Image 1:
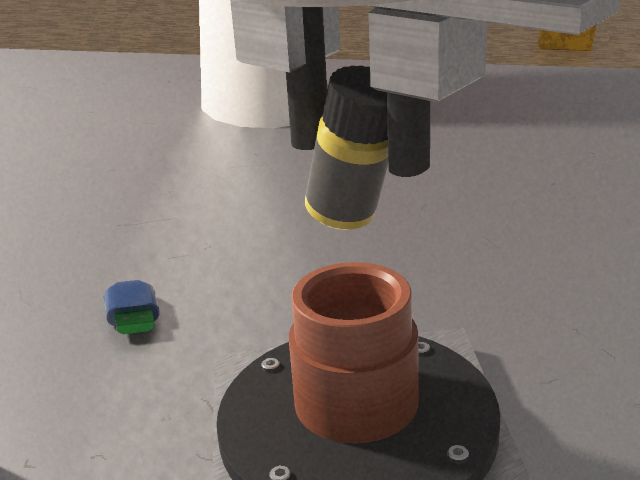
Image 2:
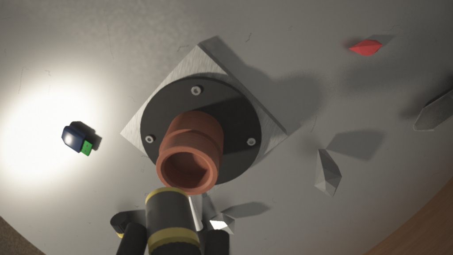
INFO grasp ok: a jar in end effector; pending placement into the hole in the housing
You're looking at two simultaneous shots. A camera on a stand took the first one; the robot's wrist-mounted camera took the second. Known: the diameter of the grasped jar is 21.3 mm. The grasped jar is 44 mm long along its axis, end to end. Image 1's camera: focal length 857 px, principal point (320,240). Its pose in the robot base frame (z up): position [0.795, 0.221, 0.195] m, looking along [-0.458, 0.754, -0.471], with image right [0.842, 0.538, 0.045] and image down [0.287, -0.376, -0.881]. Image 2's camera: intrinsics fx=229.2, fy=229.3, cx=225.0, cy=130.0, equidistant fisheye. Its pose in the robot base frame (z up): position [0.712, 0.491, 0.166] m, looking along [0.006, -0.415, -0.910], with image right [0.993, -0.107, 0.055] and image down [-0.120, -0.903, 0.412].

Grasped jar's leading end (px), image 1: (339,210)
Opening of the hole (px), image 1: (351,291)
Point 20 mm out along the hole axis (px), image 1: (348,234)
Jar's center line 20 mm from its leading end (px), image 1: (351,156)
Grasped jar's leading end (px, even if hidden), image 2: (166,199)
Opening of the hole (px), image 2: (186,173)
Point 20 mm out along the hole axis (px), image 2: (180,197)
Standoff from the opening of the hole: 25 mm
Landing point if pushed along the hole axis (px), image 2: (176,168)
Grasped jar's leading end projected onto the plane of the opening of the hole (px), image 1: (342,282)

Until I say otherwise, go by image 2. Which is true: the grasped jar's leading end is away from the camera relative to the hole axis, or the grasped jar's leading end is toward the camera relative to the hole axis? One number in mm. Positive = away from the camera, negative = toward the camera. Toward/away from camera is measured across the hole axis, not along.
-1

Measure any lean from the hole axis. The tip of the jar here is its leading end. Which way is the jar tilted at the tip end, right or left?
Left

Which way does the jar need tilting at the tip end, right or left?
Right

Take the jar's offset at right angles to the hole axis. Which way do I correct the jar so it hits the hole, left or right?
right

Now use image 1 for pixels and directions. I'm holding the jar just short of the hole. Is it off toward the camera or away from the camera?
It's off away from the camera.
